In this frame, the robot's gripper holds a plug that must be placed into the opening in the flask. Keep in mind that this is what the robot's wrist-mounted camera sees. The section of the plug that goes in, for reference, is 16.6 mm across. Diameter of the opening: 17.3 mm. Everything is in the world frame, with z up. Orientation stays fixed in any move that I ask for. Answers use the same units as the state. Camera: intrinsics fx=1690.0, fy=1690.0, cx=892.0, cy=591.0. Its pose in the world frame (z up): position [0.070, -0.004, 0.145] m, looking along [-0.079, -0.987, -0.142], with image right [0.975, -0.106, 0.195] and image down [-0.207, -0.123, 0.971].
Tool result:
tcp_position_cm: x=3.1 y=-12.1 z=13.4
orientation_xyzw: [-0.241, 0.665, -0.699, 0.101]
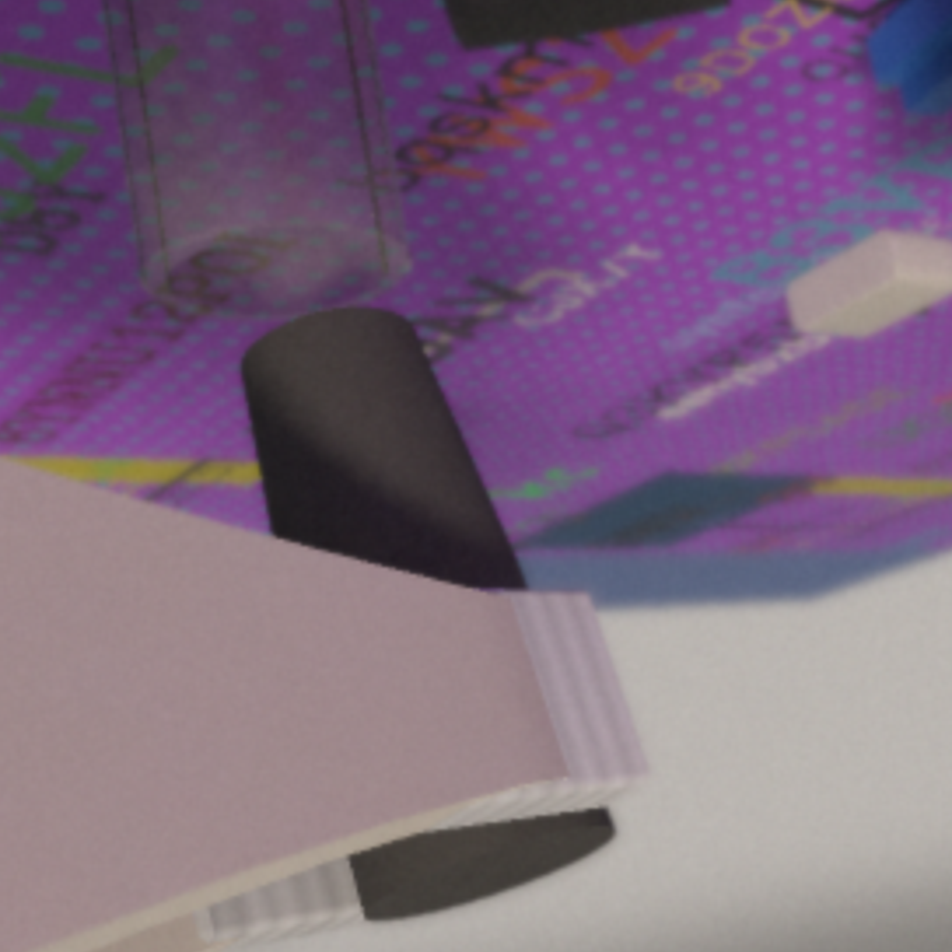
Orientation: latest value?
[-0.241, 0.665, -0.699, 0.101]
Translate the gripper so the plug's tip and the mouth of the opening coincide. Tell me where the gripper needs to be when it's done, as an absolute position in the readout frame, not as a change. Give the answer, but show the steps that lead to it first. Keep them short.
Now at x=3.1 y=-12.1 z=13.4
Move by x=-0.8 y=-1.2 z=-1.2
x: 3.1 - 0.8 = 2.3
y: -12.1 - 1.2 = -13.3
z: 13.4 - 1.2 = 12.2
=> x=2.3 y=-13.3 z=12.2
